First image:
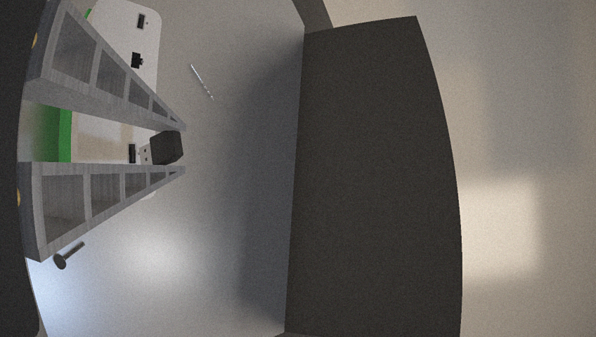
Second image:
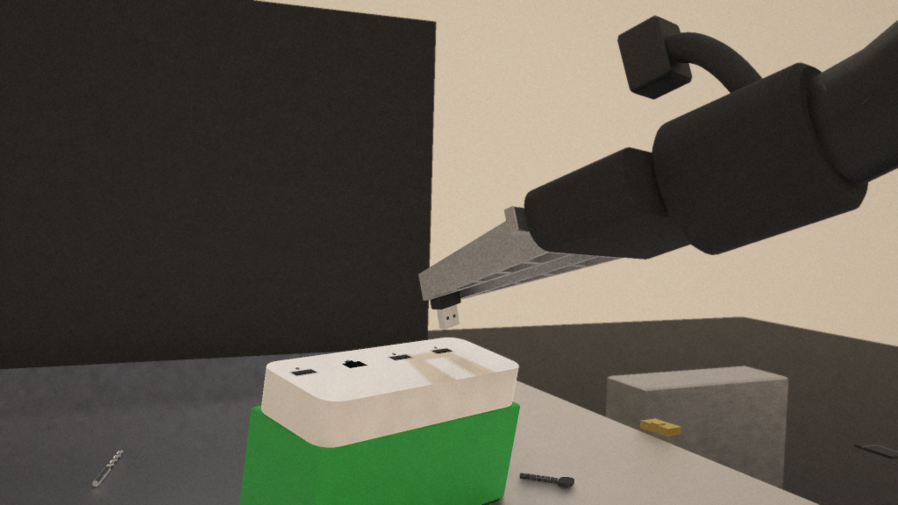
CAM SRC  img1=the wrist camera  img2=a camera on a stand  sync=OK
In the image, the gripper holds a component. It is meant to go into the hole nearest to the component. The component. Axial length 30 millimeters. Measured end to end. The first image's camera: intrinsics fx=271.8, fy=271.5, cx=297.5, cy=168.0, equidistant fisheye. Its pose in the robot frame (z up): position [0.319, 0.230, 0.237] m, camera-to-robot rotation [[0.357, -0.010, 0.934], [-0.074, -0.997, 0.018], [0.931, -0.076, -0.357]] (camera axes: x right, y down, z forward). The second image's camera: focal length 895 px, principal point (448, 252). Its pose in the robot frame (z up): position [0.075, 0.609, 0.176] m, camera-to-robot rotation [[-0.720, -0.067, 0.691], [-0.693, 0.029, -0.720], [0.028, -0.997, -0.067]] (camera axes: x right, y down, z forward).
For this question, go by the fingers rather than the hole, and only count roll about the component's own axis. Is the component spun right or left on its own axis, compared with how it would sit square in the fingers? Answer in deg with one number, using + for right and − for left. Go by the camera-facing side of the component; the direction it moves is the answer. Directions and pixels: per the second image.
-1
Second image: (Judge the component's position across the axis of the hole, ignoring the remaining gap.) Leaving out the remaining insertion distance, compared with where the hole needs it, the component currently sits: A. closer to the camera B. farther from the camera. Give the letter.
B
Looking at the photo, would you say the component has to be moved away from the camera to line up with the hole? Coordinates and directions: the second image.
No
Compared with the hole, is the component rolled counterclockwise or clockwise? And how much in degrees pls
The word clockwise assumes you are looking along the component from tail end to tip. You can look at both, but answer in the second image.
0 degrees
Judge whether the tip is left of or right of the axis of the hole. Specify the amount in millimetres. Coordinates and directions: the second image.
right, 2.0 mm
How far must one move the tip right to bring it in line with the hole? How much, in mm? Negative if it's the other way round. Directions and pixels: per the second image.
-2.0
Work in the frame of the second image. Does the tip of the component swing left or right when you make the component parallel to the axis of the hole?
left
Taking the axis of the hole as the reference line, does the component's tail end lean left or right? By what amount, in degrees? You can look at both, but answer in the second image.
left, 18 degrees
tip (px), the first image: (142, 157)
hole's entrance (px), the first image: (132, 153)
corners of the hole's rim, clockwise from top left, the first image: (128, 143), (135, 144), (135, 163), (129, 163)
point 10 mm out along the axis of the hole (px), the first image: (138, 151)
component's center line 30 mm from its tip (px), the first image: (177, 143)
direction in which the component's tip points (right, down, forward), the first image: [-0.94, 0.24, 0.26]
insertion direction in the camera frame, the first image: [-0.85, 0.07, 0.52]
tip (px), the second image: (449, 326)
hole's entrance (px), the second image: (442, 351)
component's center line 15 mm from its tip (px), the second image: (445, 300)
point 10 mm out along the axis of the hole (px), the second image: (444, 334)
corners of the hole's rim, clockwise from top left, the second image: (431, 350), (446, 348), (452, 351), (437, 353)
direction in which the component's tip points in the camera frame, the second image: [0.16, 0.98, 0.12]
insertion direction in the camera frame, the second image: [-0.16, 0.97, 0.19]
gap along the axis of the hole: 13.7 mm
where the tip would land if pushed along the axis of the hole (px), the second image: (446, 349)
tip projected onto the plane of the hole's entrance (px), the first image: (133, 160)
